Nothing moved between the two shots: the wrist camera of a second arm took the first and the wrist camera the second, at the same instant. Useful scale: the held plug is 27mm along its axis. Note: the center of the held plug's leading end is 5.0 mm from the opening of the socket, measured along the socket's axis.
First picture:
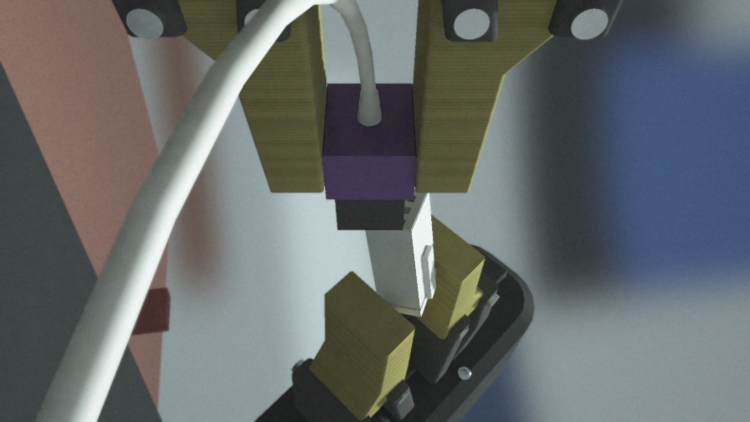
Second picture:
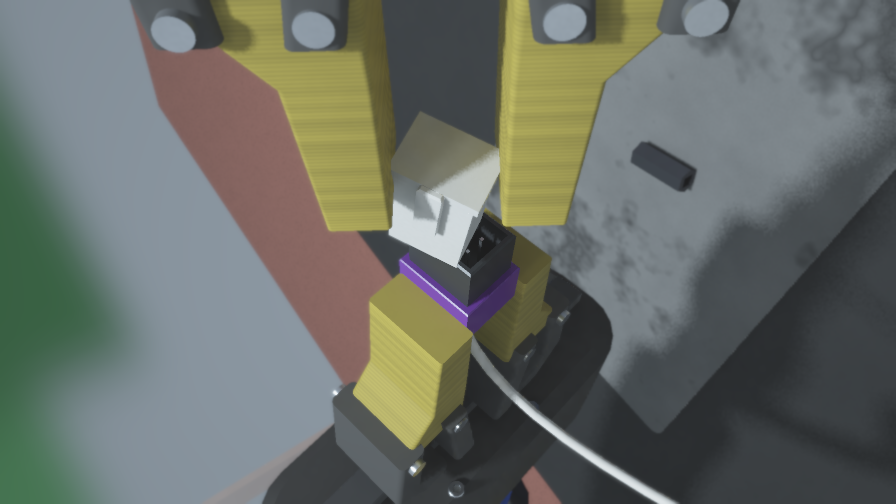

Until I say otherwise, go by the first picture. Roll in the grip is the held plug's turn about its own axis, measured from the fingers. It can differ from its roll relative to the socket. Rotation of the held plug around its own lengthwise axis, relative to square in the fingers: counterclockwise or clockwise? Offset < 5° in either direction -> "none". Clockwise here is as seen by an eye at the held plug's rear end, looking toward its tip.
clockwise
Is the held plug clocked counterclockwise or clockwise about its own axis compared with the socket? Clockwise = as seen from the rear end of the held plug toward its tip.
counterclockwise
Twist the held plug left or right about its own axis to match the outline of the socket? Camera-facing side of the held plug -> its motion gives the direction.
right
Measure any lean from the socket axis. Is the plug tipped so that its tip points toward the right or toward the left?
Its tip points toward the left.
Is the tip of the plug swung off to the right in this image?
No.
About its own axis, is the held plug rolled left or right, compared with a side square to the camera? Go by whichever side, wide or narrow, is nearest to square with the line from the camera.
left
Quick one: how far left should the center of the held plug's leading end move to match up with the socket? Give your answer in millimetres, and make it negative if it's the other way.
6.0
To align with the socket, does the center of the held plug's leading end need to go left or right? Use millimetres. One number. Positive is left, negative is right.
6.0
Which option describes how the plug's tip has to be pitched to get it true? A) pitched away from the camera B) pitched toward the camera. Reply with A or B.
B
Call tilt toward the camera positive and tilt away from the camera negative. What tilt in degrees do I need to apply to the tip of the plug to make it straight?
+12°
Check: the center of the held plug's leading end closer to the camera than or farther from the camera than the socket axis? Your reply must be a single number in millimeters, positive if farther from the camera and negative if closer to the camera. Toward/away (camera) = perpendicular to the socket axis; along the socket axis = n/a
2.0
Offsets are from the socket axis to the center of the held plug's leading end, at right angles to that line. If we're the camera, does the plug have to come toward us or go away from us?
toward us
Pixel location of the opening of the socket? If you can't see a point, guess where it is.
[370, 199]
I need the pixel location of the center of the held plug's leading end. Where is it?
[397, 207]
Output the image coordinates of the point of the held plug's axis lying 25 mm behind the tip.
[406, 282]
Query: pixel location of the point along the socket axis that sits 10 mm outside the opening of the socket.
[370, 227]
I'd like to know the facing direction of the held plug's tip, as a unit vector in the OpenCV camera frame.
[-0.12, -0.76, -0.64]
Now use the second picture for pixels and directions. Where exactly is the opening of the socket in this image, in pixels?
[462, 230]
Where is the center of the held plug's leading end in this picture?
[435, 228]
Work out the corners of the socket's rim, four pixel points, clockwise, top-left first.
[417, 226], [455, 195], [507, 235], [470, 268]
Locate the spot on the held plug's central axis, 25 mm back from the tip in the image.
[447, 167]
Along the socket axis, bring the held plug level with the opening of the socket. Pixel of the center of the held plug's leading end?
[434, 242]
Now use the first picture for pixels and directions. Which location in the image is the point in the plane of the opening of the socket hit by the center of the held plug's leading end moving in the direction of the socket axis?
[397, 193]
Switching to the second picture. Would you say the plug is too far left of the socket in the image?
Yes
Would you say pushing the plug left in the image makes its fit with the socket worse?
Yes
